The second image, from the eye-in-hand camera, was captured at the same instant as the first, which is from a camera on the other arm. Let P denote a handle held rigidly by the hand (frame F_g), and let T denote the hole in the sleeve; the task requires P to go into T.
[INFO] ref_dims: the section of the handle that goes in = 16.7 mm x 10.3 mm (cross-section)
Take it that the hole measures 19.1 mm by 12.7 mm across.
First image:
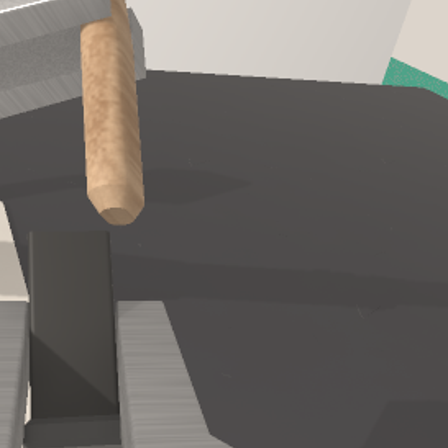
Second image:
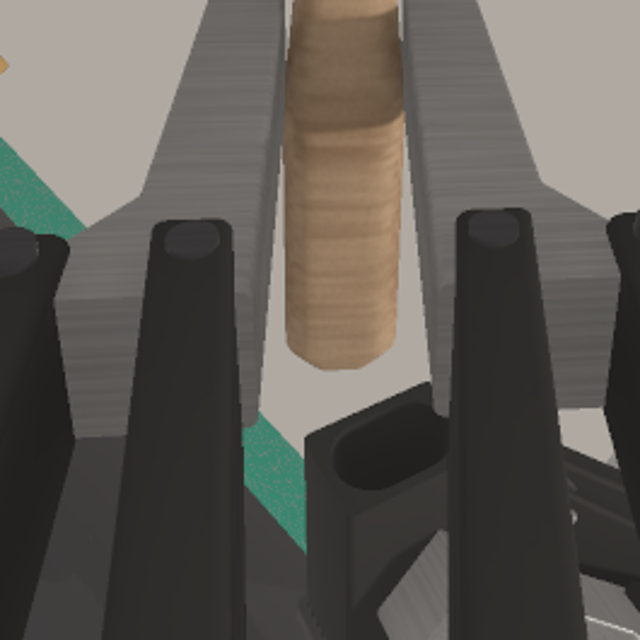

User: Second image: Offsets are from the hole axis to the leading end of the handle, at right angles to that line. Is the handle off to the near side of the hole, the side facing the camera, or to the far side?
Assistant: far

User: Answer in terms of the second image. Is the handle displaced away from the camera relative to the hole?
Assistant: Yes

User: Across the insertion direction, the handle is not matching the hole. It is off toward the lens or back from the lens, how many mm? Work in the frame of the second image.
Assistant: Back from the lens, 8.6 mm.

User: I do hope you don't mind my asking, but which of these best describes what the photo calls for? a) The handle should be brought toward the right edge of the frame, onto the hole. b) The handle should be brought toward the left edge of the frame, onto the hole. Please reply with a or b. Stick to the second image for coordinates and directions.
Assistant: a

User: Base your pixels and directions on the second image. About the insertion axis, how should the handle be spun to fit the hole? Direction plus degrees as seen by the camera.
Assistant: CCW 26°

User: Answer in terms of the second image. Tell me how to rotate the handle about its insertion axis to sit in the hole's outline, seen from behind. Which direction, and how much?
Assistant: Counterclockwise, 26 degrees
